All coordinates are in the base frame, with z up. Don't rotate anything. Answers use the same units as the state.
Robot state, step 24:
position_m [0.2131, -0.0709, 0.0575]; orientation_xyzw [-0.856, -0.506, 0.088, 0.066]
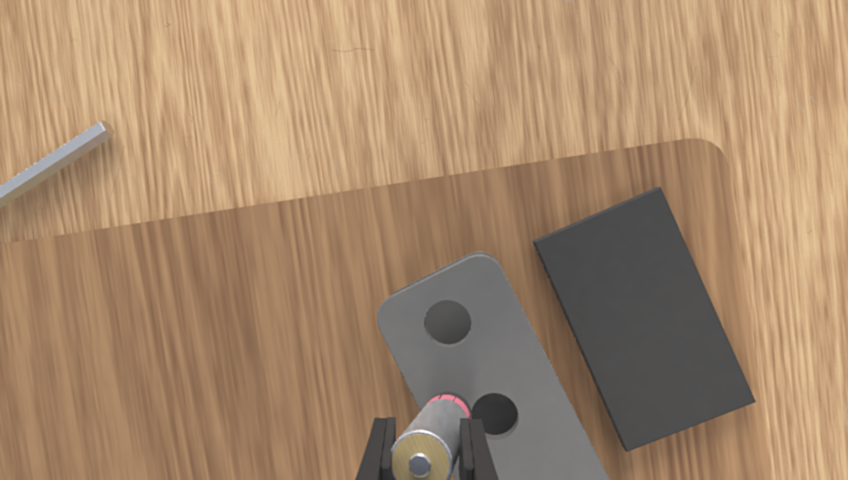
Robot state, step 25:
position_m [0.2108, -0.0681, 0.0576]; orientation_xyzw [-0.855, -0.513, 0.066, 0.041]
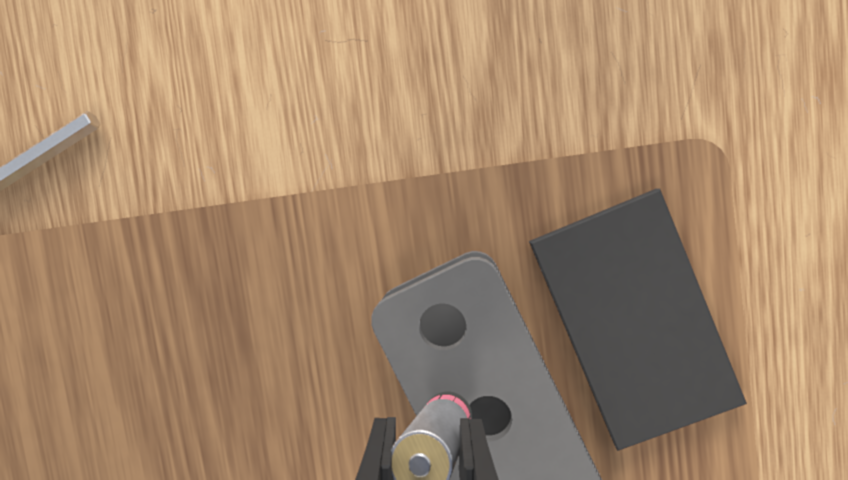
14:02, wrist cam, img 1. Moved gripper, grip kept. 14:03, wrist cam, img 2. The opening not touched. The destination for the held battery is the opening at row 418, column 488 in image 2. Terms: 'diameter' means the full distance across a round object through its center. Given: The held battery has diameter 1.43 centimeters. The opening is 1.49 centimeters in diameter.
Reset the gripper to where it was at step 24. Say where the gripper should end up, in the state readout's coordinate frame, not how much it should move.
[0.2131, -0.0709, 0.0575]
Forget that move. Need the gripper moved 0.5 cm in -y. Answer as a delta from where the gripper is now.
[0.0000, -0.0050, 0.0000]
